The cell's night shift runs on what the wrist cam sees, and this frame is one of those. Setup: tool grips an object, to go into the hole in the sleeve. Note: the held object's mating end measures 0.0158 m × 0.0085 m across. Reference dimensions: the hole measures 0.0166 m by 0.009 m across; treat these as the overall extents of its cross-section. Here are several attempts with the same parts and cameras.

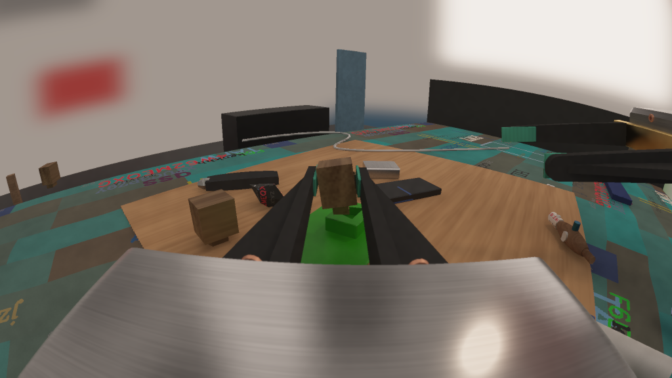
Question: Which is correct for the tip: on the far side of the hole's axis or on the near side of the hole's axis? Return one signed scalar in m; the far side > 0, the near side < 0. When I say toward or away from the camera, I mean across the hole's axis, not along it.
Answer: -0.014

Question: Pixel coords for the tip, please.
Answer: [341, 210]

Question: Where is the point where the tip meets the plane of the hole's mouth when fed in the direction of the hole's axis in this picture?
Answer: [340, 222]

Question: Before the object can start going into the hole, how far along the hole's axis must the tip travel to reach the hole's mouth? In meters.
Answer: 0.008 m

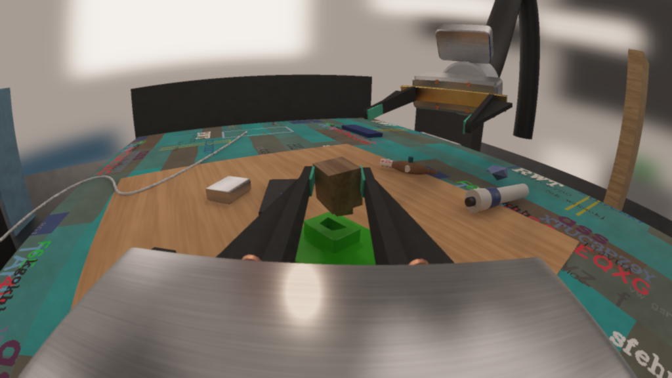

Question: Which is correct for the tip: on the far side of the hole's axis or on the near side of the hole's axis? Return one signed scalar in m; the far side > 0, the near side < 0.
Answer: -0.002

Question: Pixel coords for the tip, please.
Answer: [339, 210]

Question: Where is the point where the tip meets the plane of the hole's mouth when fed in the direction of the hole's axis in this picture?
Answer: [339, 226]

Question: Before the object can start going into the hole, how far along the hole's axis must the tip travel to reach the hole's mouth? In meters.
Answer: 0.010 m

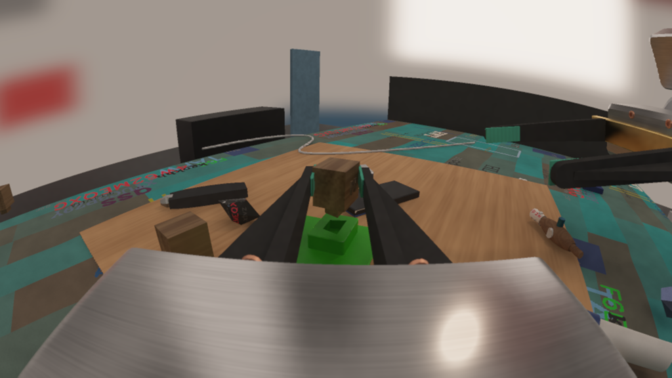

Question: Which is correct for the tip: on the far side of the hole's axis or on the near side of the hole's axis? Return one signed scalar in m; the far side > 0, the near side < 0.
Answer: +0.002

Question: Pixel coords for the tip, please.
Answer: [336, 210]

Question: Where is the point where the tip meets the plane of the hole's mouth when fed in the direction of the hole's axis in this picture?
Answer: [335, 223]

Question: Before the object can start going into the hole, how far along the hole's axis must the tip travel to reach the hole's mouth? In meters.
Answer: 0.008 m

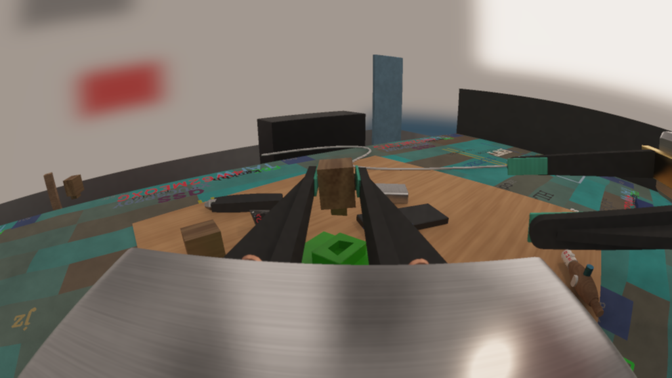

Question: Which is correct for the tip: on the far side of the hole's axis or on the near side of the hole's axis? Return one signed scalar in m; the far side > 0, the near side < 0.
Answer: 0.000

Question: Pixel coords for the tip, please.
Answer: [339, 210]

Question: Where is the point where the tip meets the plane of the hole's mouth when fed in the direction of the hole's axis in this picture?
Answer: [339, 246]

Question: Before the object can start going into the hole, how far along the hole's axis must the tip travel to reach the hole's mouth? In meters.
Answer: 0.023 m

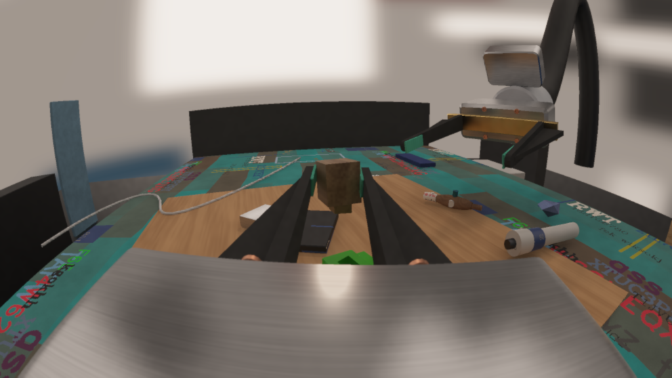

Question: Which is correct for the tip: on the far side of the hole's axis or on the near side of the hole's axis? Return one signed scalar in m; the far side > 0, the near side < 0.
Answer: +0.008

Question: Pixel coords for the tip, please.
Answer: [339, 210]

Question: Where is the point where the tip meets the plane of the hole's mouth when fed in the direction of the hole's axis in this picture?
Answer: [339, 256]

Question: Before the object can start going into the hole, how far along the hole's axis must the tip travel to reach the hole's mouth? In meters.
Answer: 0.028 m

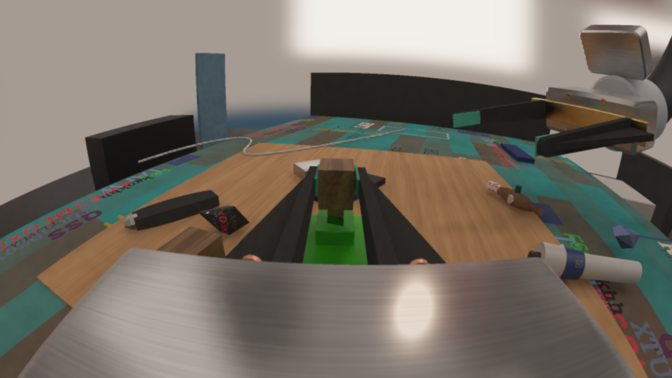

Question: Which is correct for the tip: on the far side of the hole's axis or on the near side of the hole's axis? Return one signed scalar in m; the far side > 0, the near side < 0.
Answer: 0.000

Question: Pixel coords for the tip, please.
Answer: [335, 210]

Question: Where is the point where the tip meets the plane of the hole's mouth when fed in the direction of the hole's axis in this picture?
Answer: [335, 218]

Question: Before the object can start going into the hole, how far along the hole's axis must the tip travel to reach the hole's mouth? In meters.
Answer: 0.005 m

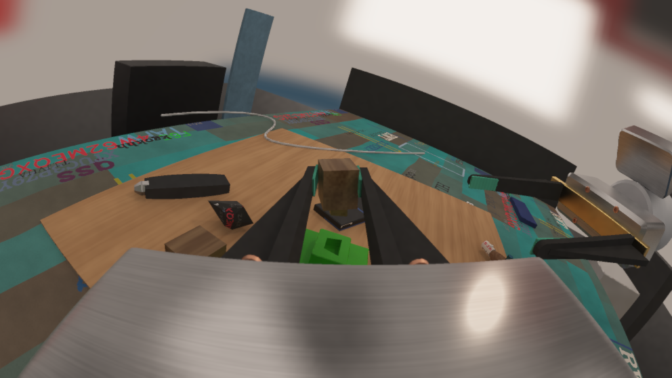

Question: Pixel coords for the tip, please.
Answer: [336, 210]

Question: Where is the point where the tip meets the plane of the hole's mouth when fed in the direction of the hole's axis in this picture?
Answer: [325, 243]

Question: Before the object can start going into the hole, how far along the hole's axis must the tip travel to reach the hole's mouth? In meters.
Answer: 0.023 m

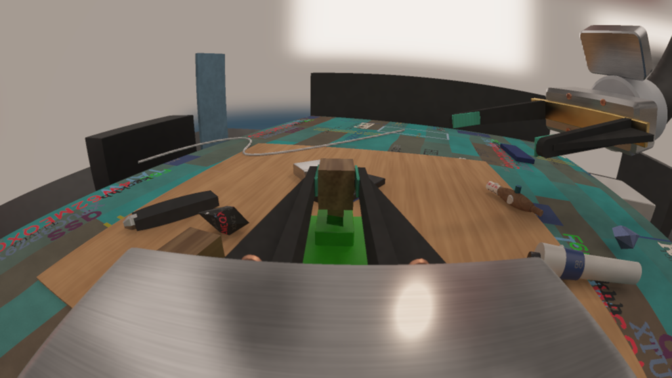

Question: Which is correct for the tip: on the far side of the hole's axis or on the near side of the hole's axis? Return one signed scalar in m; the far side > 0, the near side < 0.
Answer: 0.000

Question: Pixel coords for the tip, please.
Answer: [335, 210]

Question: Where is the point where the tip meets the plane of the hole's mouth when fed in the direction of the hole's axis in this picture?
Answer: [335, 219]

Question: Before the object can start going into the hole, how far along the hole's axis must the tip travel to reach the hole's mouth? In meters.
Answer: 0.005 m
